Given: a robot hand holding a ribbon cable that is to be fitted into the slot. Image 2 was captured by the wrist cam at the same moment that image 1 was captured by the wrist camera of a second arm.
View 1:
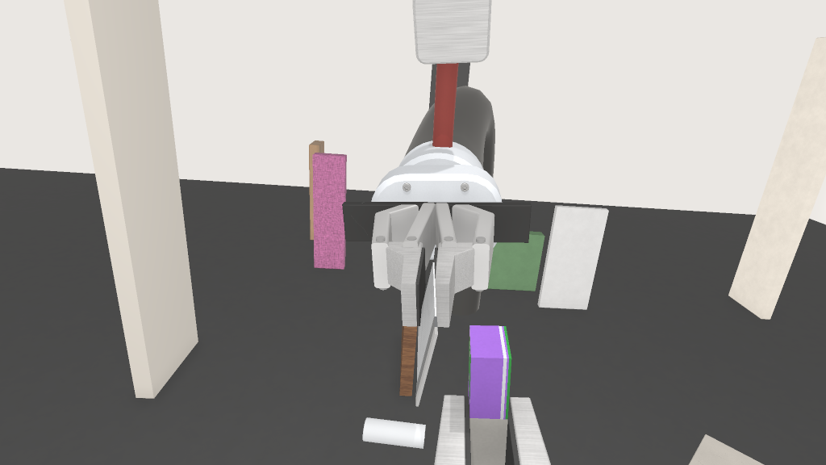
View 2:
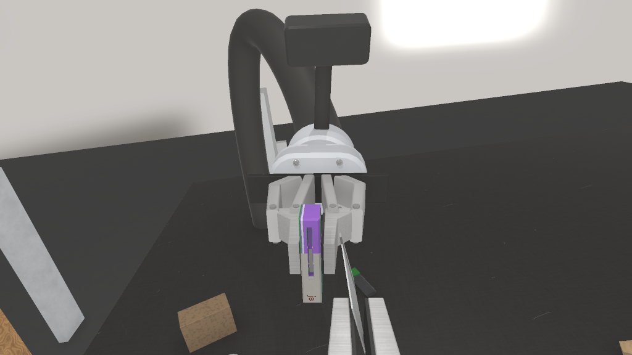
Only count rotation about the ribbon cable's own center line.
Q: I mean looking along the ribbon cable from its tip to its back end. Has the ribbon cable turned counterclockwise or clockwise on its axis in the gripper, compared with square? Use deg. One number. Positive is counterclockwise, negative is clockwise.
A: -13
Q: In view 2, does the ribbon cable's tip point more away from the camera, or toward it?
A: away
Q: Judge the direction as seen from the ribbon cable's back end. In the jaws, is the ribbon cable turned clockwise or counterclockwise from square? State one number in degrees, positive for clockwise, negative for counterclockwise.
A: -13
